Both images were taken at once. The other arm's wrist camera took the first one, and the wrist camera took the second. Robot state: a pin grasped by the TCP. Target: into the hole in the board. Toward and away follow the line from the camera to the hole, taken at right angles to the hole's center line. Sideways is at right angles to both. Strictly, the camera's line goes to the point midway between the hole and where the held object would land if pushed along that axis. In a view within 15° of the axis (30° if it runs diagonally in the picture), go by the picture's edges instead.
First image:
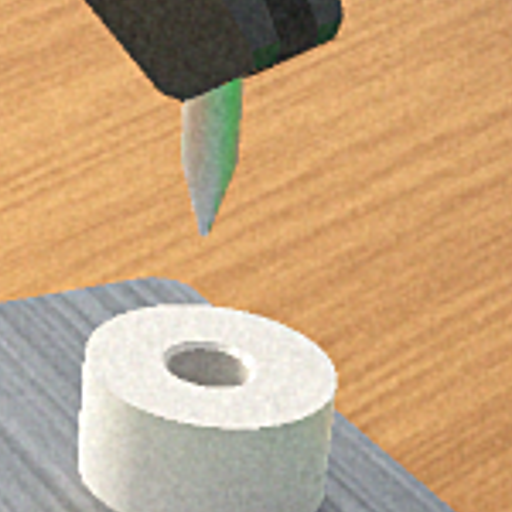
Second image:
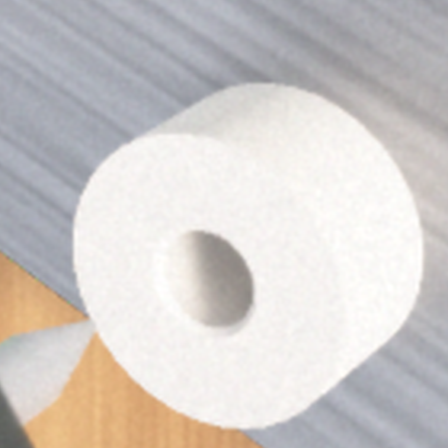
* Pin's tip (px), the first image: (204, 234)
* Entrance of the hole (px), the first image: (209, 363)
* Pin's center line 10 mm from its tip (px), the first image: (211, 133)
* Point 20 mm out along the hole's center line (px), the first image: (227, 169)
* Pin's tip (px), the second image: (92, 325)
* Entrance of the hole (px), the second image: (203, 282)
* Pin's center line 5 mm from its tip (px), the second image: (50, 355)
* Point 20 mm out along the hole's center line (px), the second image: (43, 395)
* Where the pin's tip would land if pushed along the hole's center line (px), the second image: (204, 248)
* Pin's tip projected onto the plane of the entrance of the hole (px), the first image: (191, 373)

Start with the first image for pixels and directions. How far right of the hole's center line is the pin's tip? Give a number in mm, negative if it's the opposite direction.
-1

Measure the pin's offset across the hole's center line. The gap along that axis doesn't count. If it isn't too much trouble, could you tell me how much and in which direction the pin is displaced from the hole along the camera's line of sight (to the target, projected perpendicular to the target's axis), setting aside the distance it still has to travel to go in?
2 mm toward the camera

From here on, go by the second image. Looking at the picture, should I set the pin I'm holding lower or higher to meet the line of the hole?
lower

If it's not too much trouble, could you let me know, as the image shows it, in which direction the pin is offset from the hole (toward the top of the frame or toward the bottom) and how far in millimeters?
Toward the top of the frame, 2 mm
